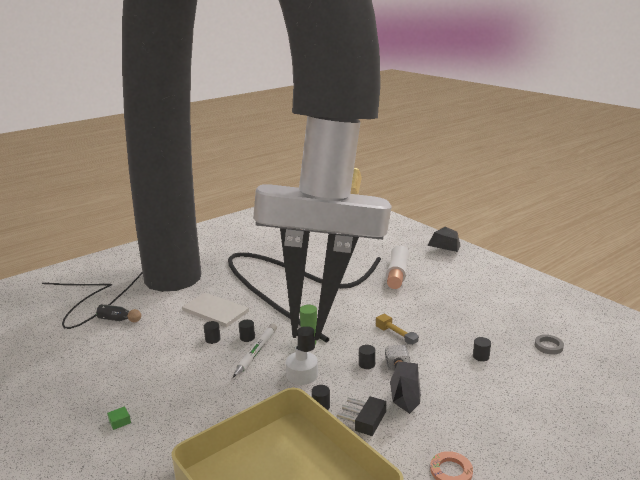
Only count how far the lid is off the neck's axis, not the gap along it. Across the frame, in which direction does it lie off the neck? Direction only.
right
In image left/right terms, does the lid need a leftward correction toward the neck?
Yes
